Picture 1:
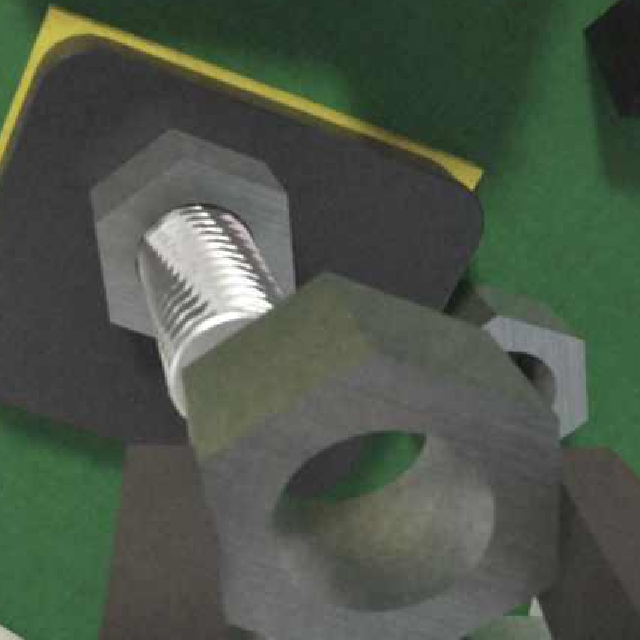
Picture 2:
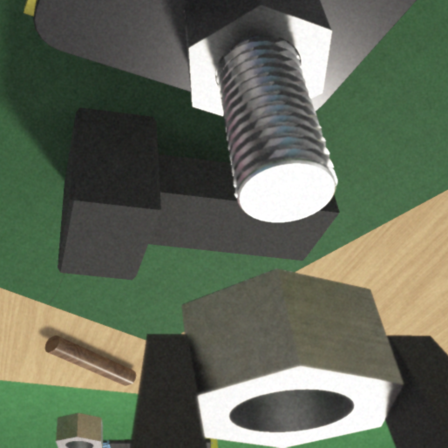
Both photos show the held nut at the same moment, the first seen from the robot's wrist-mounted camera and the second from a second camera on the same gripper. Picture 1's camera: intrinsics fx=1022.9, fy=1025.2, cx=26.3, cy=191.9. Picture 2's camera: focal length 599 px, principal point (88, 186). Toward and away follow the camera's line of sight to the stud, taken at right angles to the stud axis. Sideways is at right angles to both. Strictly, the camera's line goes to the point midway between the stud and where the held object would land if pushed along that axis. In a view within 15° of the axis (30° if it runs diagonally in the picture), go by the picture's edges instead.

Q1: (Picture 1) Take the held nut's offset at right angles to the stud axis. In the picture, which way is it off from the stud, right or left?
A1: right
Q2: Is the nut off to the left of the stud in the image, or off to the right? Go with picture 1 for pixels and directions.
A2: It's off to the right.
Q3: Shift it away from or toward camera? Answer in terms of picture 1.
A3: Away
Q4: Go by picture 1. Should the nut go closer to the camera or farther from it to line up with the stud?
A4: Farther
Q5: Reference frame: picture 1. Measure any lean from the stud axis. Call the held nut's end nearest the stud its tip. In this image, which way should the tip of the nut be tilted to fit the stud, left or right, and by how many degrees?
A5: Left, 2 degrees
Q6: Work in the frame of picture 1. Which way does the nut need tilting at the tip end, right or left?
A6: Left
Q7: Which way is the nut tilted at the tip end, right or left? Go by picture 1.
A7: Right
